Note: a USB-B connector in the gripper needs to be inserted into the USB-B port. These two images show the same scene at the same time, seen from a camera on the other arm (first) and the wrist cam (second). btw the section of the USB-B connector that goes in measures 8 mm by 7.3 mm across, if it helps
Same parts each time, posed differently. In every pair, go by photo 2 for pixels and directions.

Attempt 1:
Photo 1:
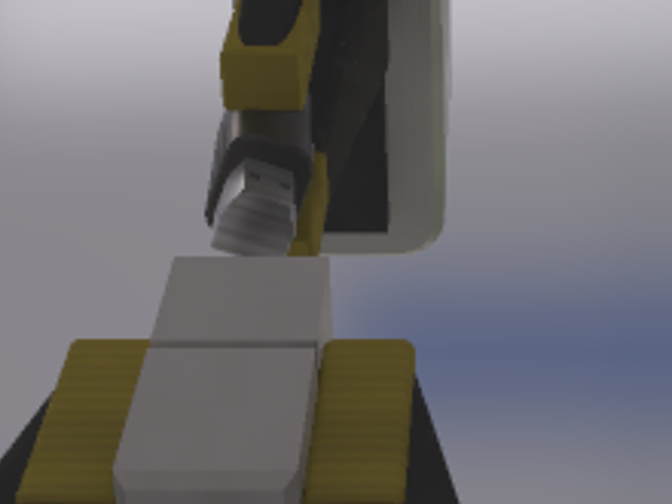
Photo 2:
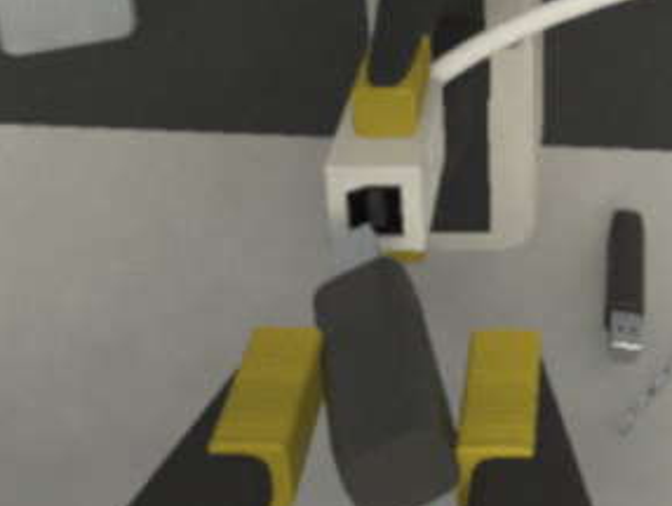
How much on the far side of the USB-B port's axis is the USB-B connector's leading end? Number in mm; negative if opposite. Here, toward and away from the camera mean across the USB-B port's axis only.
-1.6
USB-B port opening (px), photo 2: (374, 210)
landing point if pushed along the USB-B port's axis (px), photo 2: (372, 201)

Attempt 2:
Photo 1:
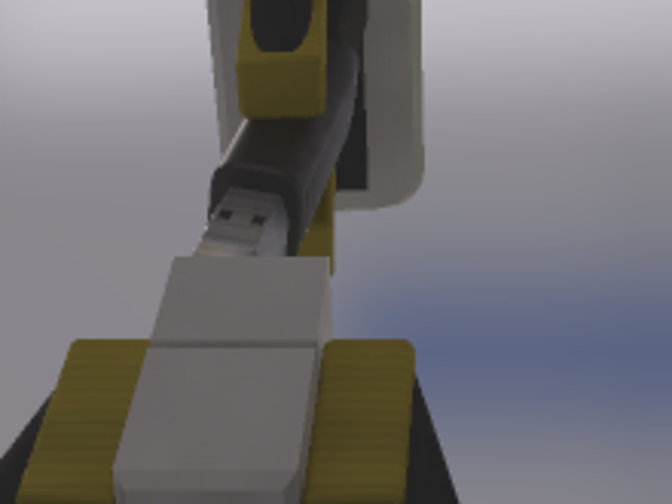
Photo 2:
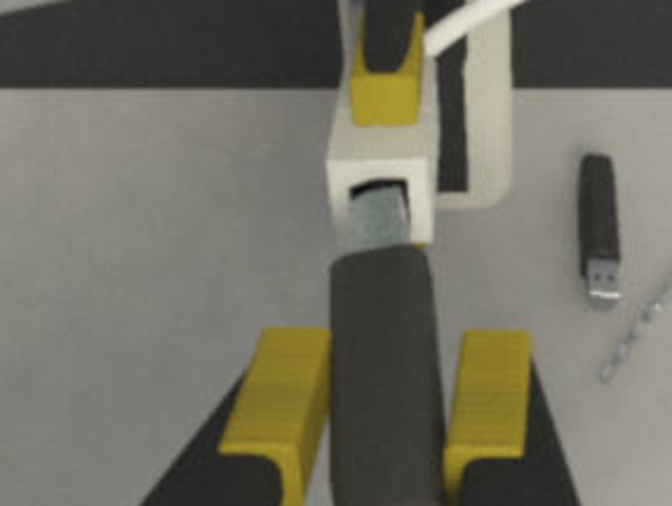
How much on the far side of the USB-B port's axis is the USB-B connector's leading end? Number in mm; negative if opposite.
-4.2
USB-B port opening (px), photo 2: (380, 204)
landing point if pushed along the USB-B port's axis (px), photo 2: (382, 180)

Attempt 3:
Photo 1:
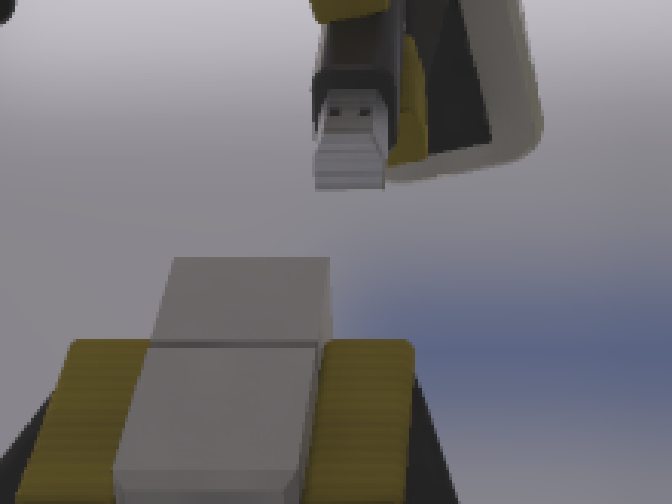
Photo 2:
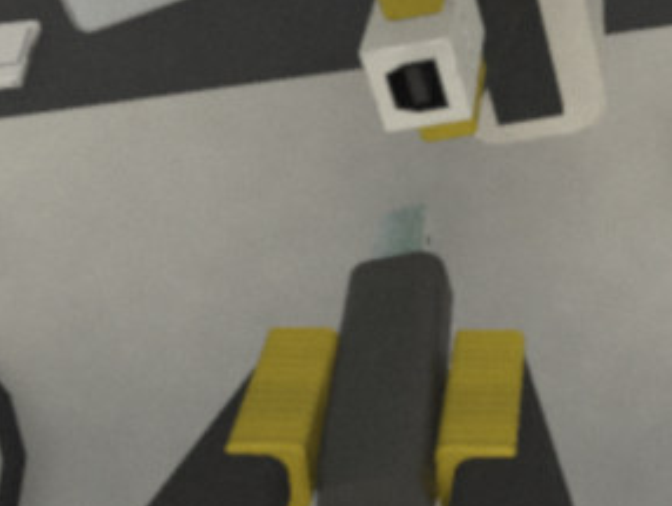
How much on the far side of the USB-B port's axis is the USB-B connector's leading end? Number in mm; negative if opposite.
6.2
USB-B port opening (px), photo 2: (416, 87)
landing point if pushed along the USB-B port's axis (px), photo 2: (428, 123)

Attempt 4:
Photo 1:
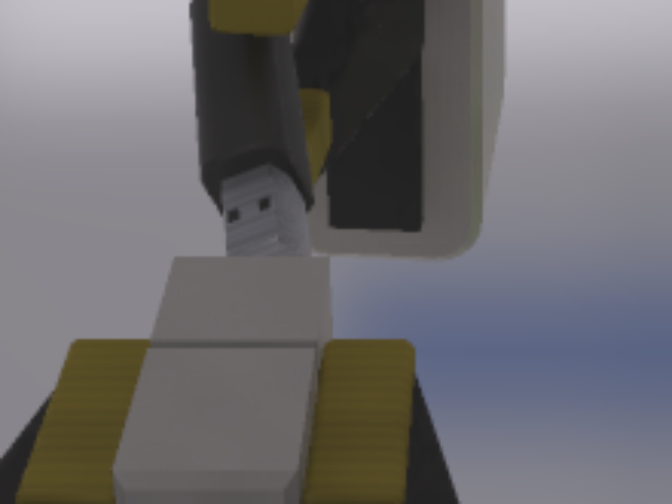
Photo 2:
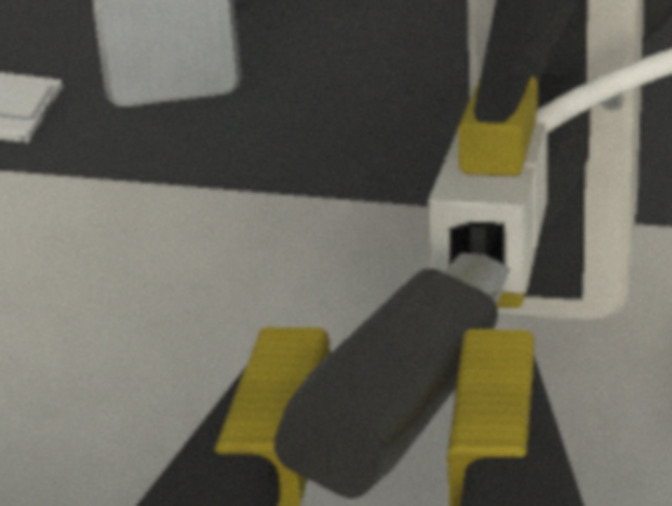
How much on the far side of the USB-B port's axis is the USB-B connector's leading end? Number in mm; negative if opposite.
-0.7
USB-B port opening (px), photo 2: (477, 248)
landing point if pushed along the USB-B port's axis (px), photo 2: (488, 247)
